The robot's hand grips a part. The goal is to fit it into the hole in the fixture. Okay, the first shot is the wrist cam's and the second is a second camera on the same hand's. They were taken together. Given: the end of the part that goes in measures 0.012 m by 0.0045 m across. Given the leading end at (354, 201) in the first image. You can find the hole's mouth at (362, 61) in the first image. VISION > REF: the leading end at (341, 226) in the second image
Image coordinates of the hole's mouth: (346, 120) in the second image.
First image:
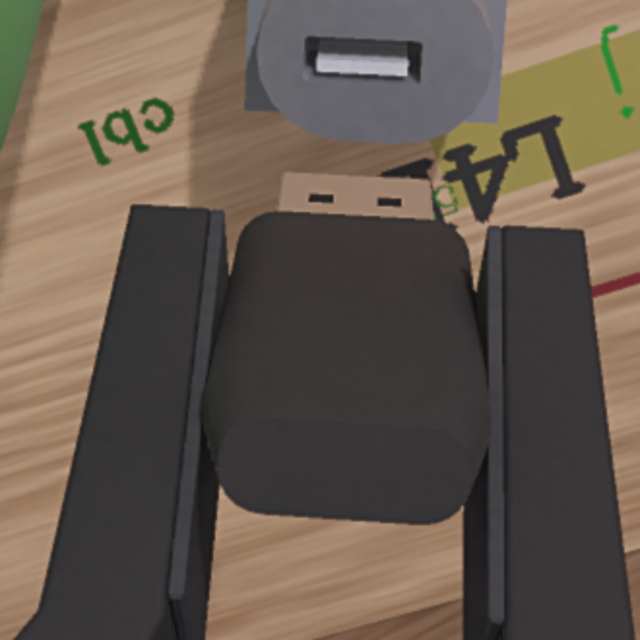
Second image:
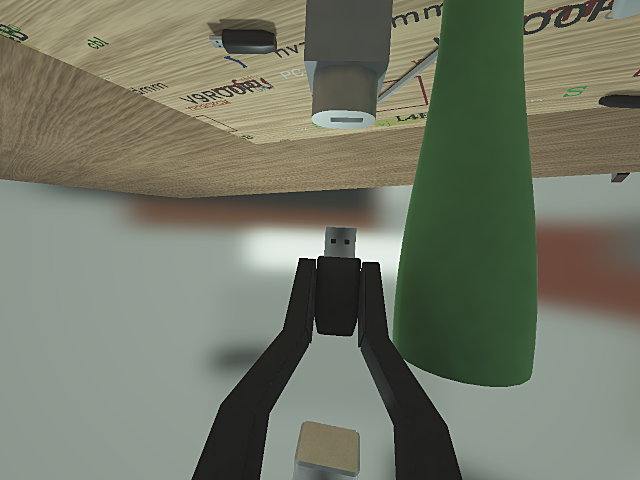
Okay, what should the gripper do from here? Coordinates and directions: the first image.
It's lined up and straight, so slide it straight in.
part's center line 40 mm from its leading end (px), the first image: (344, 450)
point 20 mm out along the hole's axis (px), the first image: (359, 119)
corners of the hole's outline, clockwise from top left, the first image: (304, 35), (422, 41), (420, 86), (302, 80)
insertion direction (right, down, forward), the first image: [0.08, -0.30, 0.95]
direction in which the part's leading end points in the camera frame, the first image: [0.08, -0.30, 0.95]
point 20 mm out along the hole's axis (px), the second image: (343, 172)
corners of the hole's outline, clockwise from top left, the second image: (330, 117), (363, 118), (362, 122), (330, 121)
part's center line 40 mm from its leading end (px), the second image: (335, 326)
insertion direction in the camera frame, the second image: [0.05, -1.00, -0.05]
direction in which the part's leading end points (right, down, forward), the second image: [0.05, -1.00, -0.04]
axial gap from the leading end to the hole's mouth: 41.3 mm
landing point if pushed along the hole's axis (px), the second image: (346, 120)
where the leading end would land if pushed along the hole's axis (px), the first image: (362, 61)
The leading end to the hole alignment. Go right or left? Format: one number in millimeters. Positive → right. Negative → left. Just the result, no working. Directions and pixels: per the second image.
0.0
